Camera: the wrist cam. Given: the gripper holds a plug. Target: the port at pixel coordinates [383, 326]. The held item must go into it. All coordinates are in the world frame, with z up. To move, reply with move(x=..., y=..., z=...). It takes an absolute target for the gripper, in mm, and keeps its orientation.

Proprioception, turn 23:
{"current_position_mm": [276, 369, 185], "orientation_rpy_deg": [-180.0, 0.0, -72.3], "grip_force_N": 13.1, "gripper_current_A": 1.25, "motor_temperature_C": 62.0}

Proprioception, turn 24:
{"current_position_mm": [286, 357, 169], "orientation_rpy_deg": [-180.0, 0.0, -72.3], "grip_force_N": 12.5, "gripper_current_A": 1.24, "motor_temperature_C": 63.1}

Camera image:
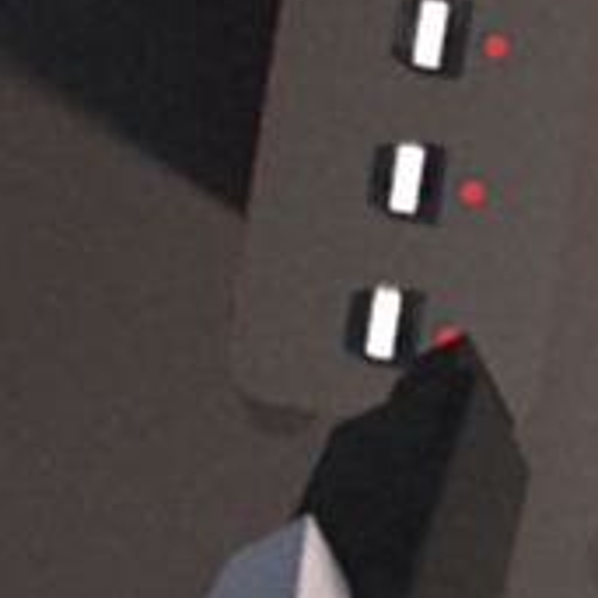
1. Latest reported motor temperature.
63.1 C
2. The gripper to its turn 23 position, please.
move(x=276, y=369, z=185)
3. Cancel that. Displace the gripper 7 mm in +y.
move(x=286, y=364, z=169)
